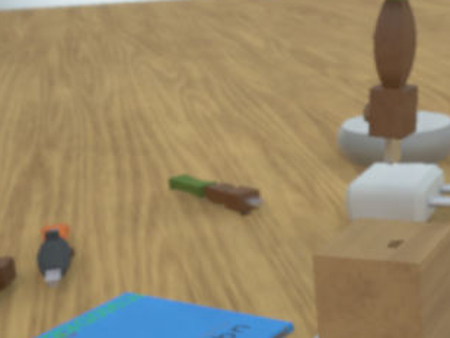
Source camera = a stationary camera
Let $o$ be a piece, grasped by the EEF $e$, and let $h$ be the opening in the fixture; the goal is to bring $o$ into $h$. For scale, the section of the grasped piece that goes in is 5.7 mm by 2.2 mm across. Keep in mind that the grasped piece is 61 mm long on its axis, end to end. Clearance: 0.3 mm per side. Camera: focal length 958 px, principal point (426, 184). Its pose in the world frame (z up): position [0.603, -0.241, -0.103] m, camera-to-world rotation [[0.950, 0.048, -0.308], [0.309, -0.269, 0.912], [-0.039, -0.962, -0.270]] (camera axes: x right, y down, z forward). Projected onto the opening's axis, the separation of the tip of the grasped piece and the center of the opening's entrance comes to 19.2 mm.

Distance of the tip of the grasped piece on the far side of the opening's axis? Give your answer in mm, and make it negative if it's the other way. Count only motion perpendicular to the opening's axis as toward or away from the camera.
1.4
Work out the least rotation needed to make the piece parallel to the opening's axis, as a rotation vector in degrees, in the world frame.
[2, -4, 0]
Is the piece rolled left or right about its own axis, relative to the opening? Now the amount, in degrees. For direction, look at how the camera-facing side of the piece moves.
Unclear from this view: probably between 6.0 degrees left and 22.0 degrees right. I'd look again from closer, or from another side.
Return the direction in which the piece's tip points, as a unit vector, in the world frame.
[-0.07, -0.03, -1.00]
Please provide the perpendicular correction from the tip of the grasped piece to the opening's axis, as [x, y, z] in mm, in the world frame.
[0.2, -1.4, 0.0]
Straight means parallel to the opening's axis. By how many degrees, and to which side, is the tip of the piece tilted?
4.5° to the left
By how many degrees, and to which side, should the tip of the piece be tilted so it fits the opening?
4.5° to the right
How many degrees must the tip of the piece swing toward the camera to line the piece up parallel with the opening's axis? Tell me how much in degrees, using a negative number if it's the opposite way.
0.0
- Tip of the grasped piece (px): (391, 162)
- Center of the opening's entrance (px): (394, 243)
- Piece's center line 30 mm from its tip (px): (395, 30)
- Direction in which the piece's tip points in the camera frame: [-0.04, 0.96, 0.27]
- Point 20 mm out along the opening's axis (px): (390, 160)
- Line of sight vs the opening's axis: 70.9 degrees
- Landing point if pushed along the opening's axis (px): (395, 241)
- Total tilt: 4.5 degrees
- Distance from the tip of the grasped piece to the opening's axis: 1.5 mm
